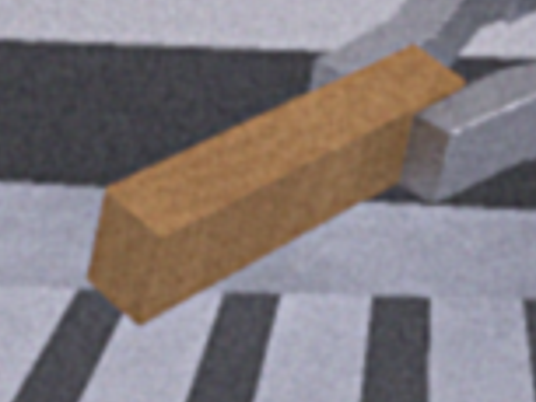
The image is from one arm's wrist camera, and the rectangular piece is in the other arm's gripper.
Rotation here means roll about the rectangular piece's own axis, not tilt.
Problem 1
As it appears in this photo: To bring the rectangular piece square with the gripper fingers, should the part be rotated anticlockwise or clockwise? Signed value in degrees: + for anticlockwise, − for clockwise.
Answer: 9
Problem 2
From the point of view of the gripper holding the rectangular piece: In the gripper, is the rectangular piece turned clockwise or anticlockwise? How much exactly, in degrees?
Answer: Anticlockwise, 9 degrees
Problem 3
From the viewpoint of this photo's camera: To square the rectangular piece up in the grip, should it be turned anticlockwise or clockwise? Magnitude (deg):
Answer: Anticlockwise, 9 degrees
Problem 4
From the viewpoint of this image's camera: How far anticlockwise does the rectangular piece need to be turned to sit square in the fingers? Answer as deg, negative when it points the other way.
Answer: 9
